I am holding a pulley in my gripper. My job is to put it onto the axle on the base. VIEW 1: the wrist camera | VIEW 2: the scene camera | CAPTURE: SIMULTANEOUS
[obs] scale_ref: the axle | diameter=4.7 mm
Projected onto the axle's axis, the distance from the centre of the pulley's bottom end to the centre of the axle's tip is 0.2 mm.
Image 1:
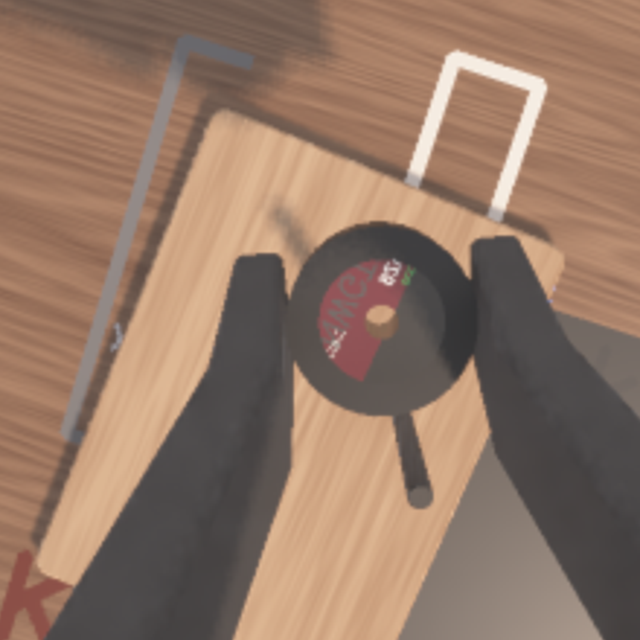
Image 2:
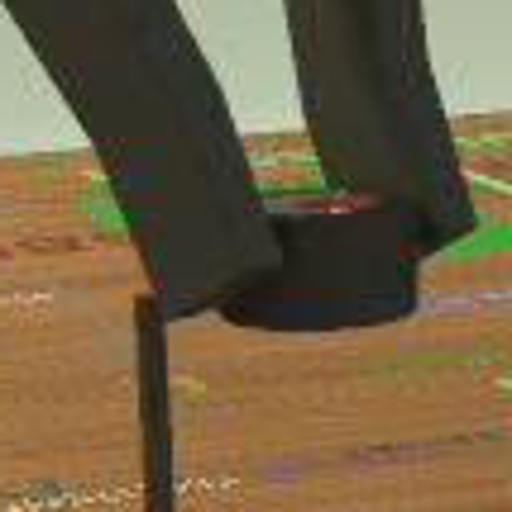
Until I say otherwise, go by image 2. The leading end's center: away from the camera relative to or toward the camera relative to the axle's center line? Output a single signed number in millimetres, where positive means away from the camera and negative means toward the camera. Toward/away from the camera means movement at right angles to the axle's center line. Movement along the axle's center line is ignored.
-22.6

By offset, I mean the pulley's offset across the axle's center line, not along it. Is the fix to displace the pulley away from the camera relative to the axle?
Yes
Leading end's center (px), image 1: [378, 308]
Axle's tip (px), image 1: [420, 497]
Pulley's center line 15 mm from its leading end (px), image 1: [381, 321]
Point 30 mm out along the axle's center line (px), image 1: [436, 565]
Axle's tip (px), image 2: [148, 293]
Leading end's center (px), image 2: [317, 313]
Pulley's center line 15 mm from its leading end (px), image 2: [314, 210]
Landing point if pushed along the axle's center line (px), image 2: [317, 314]
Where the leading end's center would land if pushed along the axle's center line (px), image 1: [378, 308]
